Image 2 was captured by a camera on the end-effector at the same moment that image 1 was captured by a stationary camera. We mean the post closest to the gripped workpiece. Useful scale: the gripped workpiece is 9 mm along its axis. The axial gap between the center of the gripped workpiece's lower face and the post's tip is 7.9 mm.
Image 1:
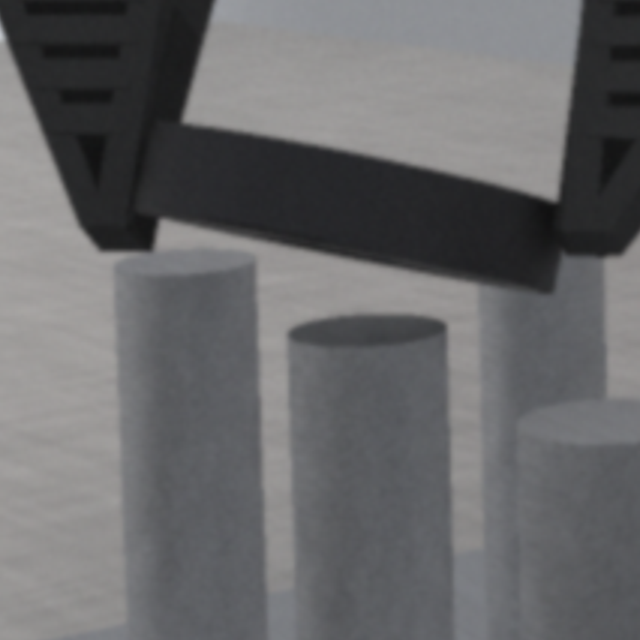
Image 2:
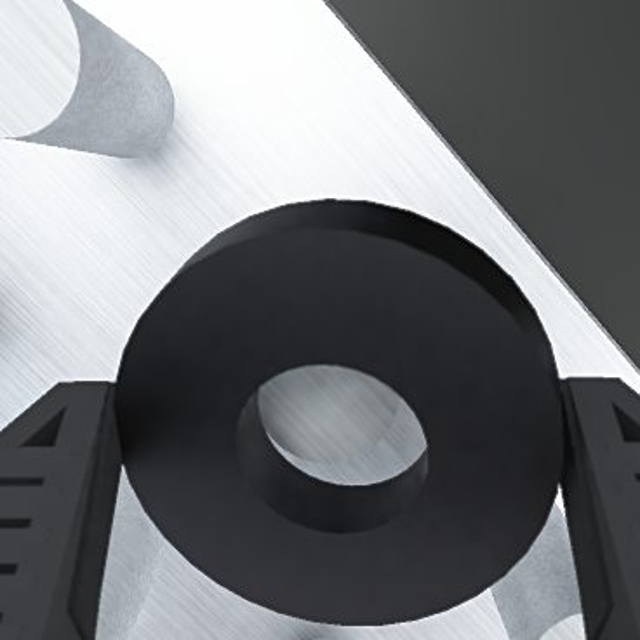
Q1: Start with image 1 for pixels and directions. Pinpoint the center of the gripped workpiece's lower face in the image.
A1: (346, 253)
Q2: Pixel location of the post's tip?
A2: (367, 329)
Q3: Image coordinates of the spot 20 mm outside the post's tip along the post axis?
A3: (362, 136)
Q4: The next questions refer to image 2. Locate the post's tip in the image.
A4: (326, 393)
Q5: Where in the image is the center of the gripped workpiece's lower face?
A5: (345, 409)
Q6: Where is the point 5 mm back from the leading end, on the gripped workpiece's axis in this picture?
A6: (337, 433)
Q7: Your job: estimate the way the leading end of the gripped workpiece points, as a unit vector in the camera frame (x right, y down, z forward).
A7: [0.18, -0.56, 0.81]
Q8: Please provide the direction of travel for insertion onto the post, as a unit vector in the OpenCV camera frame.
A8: [0.01, -0.32, 0.95]
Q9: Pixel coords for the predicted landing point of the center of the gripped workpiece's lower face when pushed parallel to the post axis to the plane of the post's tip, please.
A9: (345, 394)
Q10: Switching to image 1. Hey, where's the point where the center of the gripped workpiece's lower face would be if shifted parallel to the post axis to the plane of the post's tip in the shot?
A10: (348, 329)
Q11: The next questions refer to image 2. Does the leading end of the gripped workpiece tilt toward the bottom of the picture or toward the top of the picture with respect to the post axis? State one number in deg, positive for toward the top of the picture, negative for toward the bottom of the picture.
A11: 16
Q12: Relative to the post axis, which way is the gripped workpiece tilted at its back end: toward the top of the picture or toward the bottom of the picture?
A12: Down
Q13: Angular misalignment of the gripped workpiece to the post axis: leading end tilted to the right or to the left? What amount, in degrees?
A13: Right, 10 degrees
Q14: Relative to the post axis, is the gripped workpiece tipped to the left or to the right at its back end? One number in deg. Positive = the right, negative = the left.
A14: -10
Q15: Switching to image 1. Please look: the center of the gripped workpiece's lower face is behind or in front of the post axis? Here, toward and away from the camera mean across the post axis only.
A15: Behind
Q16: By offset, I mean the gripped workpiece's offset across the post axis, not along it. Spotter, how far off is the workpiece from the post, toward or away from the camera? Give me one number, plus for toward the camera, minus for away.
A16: -0.7 mm
